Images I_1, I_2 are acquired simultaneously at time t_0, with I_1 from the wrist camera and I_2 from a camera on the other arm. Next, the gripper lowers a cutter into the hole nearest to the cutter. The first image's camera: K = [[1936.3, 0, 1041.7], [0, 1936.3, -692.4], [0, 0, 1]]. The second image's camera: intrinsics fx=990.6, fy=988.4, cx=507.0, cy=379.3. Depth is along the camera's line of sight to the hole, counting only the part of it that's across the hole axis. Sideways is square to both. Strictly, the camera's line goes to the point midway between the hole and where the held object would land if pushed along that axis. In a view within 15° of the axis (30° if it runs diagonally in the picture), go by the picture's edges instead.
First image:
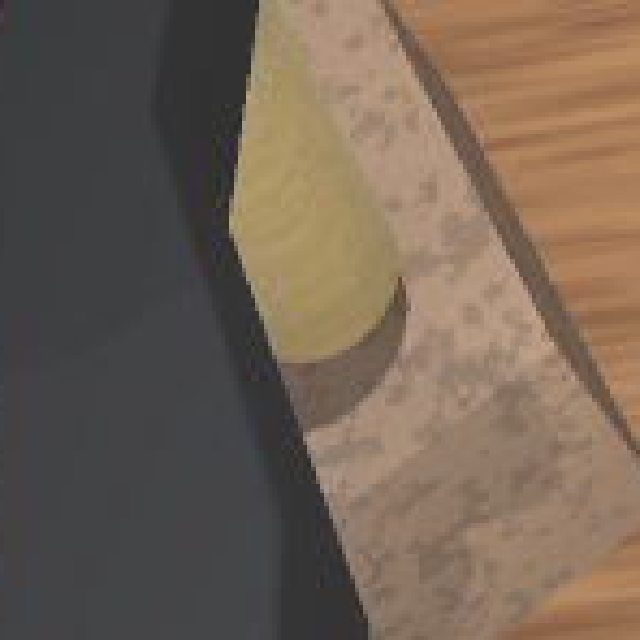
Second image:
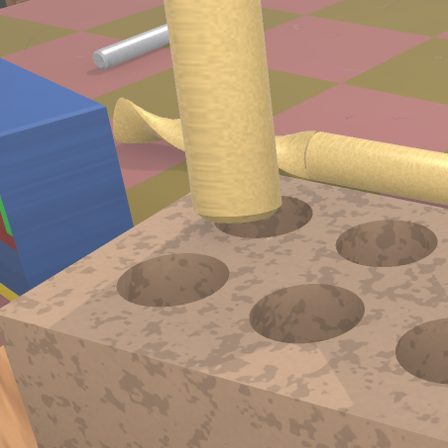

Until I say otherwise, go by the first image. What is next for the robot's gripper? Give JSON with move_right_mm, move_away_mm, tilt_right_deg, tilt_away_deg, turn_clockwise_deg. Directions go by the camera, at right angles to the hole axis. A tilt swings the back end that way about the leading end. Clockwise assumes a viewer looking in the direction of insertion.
{"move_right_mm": -2.6, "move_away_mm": -2.6, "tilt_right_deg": -3, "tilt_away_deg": 12, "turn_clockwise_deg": 0}
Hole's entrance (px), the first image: [319, 337]
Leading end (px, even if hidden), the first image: [323, 284]
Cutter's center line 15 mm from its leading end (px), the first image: [279, 212]
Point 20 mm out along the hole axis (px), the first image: [214, 220]
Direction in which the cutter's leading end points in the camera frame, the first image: [-0.04, 0.72, 0.69]
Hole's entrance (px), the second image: [263, 215]
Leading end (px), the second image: [239, 214]
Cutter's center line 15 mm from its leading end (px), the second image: [226, 110]
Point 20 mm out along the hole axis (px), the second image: [244, 84]
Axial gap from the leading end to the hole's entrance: 1.2 mm
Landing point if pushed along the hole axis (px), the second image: [240, 222]
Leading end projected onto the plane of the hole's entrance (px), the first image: [328, 291]
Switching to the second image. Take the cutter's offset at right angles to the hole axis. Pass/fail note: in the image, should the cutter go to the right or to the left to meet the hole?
To the right
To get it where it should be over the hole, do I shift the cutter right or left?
right
